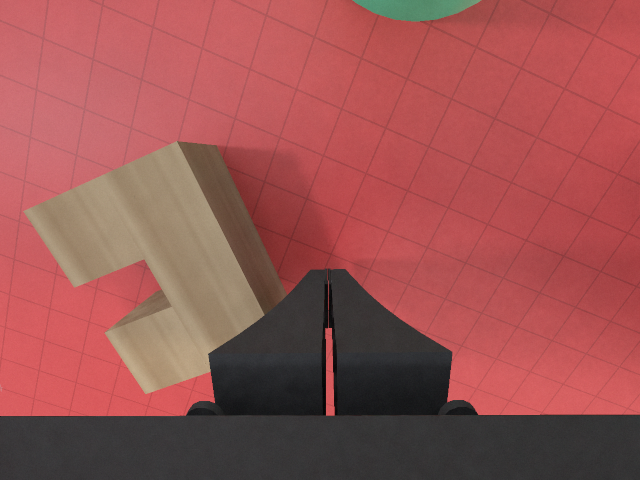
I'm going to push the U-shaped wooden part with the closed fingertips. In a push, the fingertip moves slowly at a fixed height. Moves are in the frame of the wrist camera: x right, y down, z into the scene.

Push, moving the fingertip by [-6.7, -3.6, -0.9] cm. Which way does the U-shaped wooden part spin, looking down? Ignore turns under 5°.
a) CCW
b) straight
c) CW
a
